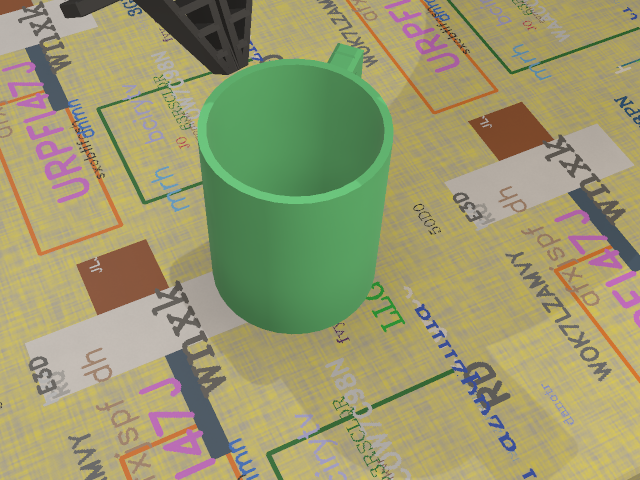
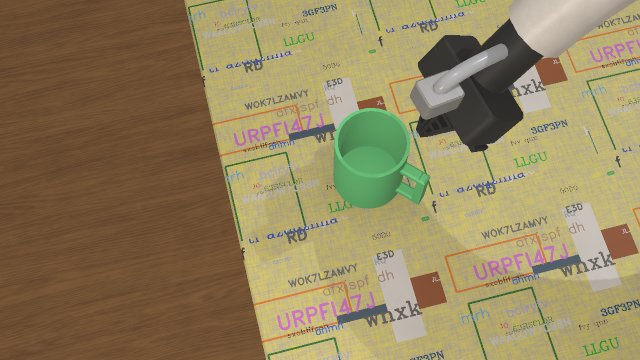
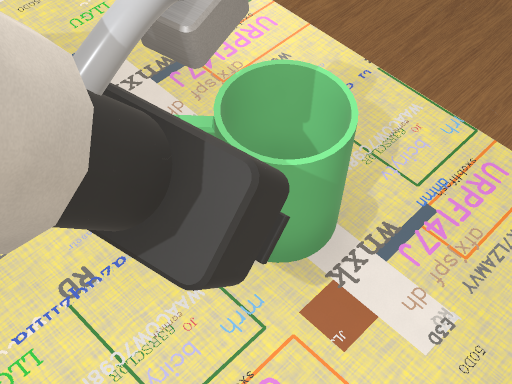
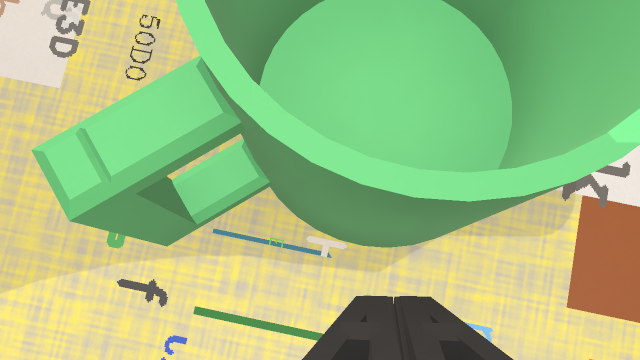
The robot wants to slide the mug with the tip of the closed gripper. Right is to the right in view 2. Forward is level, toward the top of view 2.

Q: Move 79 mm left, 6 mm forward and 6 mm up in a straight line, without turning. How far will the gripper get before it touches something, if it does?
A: About 13 mm
